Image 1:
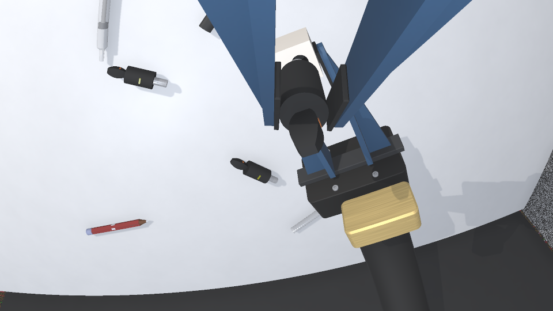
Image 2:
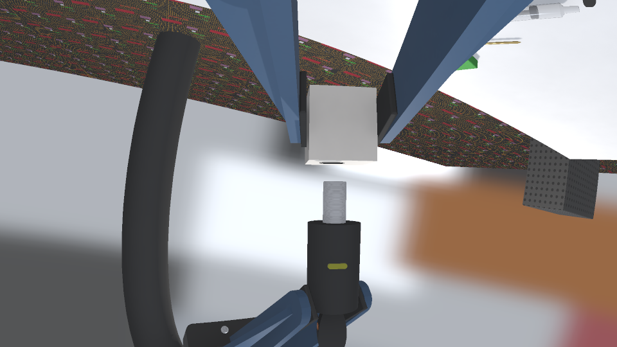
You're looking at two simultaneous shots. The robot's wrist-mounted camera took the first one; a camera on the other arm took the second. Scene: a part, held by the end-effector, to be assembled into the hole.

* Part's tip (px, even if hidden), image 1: (297, 65)
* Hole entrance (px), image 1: (300, 62)
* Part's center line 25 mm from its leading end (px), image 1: (300, 88)
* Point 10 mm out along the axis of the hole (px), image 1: (301, 70)
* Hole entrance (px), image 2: (331, 163)
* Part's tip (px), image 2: (334, 181)
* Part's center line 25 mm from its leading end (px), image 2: (333, 250)
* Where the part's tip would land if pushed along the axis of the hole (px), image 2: (335, 163)
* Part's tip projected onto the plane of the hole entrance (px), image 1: (296, 61)
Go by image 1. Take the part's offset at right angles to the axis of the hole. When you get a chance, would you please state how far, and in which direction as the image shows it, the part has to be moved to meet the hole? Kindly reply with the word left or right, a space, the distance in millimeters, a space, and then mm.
right 1.7 mm
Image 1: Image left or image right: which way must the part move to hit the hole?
Image right
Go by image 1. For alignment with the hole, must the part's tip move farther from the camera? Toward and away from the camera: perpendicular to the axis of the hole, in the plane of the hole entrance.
Yes
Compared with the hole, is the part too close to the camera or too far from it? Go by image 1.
Too close
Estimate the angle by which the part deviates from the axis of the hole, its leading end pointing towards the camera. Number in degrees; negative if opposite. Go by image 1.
0
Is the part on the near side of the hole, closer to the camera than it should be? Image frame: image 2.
No
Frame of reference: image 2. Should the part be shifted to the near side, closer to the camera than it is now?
Yes
